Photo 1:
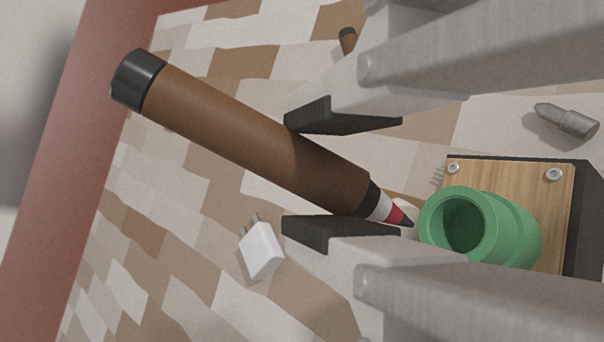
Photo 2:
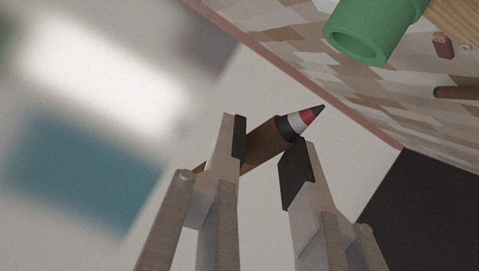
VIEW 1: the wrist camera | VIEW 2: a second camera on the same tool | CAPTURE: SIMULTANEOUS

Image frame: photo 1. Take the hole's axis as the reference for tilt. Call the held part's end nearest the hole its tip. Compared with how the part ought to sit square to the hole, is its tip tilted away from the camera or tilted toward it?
Toward it
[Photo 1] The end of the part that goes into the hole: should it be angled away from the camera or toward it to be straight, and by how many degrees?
Away from the camera, 33°
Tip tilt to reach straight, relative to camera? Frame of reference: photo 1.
33° away from the camera.
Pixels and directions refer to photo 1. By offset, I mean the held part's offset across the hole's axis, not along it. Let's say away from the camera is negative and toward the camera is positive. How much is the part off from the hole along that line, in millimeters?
-1.0 mm
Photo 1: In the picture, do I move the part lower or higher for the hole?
Move it higher in the picture.
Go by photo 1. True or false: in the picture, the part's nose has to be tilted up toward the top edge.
True
